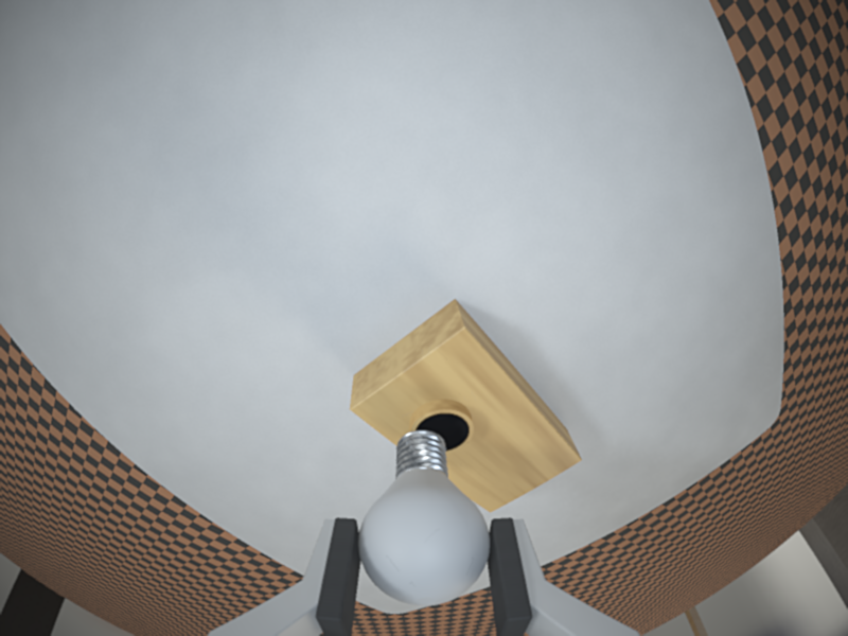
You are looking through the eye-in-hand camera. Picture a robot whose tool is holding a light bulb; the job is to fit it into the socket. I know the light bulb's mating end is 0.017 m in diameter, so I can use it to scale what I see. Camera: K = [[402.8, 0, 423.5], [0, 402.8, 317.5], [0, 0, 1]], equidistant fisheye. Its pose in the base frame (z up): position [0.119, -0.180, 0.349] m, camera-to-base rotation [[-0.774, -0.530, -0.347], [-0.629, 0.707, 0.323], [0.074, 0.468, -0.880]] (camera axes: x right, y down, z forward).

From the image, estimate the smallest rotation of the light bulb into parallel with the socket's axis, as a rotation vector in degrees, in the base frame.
[2, -2, 0]
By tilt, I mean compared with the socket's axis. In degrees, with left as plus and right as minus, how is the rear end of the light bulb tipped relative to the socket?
+2.7°
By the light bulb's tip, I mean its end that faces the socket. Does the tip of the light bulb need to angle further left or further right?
Further left
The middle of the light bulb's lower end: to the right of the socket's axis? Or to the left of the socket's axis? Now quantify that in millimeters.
left, 8 mm
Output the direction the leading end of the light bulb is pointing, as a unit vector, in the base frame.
[-0.03, -0.04, -1.00]
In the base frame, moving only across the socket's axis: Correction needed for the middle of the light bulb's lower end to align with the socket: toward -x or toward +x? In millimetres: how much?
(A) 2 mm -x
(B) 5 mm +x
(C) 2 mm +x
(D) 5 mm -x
A
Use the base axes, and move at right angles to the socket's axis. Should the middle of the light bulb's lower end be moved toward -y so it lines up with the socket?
yes
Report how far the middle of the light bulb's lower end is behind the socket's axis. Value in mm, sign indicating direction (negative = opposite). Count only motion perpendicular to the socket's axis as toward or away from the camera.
4
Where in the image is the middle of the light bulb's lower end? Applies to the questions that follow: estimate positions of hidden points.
(420, 446)
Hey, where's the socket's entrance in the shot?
(442, 433)
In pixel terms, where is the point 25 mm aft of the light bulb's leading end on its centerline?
(422, 505)
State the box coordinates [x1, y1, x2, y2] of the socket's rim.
[414, 412, 469, 451]
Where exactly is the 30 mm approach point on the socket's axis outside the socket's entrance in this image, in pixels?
(453, 505)
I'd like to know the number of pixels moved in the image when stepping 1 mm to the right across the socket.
3.0
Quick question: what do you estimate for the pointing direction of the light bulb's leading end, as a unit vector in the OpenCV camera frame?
[-0.03, -0.48, 0.88]
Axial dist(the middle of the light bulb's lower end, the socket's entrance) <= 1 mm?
yes
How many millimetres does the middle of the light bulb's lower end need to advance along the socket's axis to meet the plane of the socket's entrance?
1 mm
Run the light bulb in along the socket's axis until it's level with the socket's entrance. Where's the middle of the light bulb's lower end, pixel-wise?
(420, 445)
